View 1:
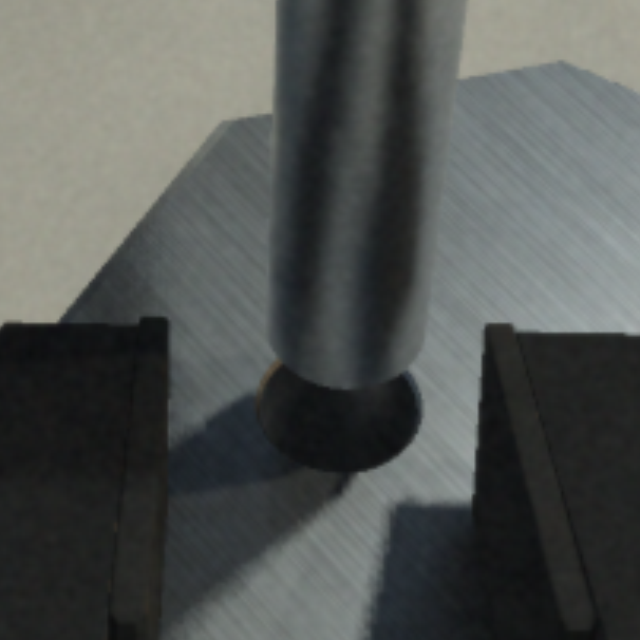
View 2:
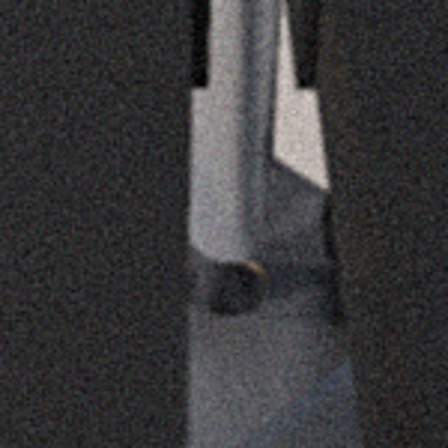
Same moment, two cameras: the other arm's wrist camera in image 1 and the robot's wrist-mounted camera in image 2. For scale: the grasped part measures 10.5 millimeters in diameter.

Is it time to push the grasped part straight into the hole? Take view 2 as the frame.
Yes. It's lined up and straight, so slide it straight in.
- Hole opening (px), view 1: [339, 405]
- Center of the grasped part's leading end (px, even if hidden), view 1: [344, 334]
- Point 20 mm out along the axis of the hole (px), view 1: [354, 211]
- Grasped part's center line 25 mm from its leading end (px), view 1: [366, 61]
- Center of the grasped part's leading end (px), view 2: [229, 240]
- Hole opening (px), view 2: [227, 286]
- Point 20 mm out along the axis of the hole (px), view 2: [232, 165]
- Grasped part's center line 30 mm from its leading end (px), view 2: [236, 47]
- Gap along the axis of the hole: 7.8 mm
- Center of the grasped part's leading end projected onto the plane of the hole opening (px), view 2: [227, 286]
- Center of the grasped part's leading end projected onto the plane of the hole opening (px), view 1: [339, 405]

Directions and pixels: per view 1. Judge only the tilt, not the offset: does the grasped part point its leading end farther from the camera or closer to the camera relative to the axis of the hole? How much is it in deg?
0.0 deg
